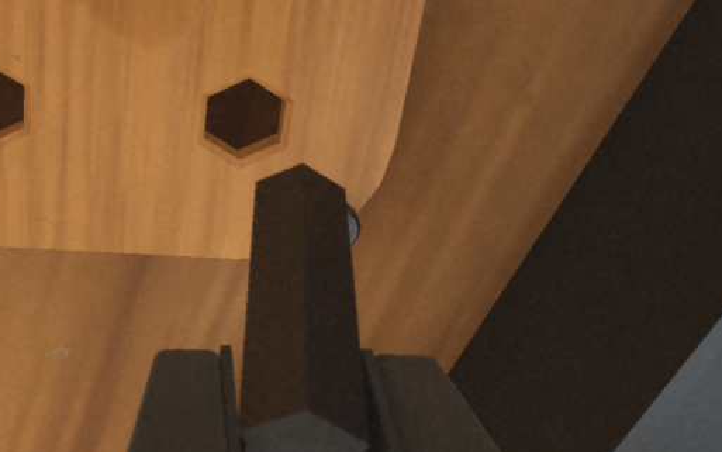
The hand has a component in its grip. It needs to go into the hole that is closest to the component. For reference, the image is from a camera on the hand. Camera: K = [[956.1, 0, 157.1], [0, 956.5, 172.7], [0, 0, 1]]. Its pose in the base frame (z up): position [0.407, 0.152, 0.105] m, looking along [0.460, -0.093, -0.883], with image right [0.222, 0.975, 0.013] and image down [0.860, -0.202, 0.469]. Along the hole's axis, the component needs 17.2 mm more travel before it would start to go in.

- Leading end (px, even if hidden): [297, 204]
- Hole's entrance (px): [245, 122]
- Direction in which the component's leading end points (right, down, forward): [0.12, -0.48, 0.87]
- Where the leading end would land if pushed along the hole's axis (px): [275, 125]
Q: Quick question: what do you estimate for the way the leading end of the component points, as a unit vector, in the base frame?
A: [0.02, 0.14, -0.99]
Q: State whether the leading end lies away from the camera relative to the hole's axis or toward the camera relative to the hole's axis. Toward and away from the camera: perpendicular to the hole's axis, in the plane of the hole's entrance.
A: Away
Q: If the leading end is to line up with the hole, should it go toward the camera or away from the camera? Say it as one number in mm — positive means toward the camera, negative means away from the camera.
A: 1
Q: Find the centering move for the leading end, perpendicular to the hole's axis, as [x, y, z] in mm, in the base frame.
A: [-1.1, -3.1, 0.0]
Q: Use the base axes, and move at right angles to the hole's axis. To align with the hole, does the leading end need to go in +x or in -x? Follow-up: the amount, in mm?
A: -x, 1 mm
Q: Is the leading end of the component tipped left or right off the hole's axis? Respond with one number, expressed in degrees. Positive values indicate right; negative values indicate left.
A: 7.7
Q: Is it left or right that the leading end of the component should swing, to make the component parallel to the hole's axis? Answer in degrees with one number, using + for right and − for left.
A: -7.7
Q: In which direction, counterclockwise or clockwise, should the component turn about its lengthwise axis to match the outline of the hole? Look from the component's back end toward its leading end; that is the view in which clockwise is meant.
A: Clockwise
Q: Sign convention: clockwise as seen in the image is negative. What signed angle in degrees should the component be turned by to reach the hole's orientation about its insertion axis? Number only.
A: -2.6
